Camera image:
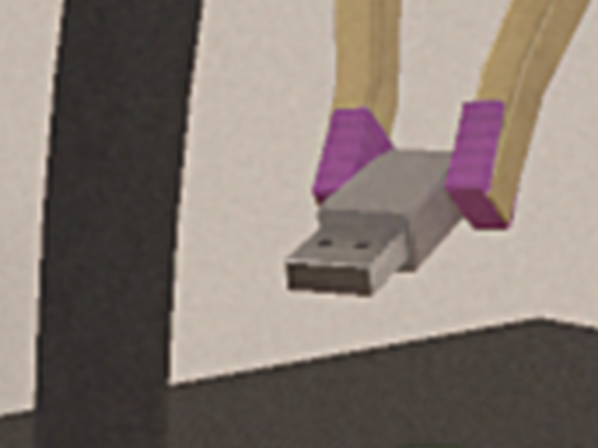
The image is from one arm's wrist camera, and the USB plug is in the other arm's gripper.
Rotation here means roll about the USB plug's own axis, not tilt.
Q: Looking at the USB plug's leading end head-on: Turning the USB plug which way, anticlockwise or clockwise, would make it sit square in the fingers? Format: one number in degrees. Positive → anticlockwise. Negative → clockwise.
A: 4.9
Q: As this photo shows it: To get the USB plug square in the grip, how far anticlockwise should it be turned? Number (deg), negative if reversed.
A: 4.9
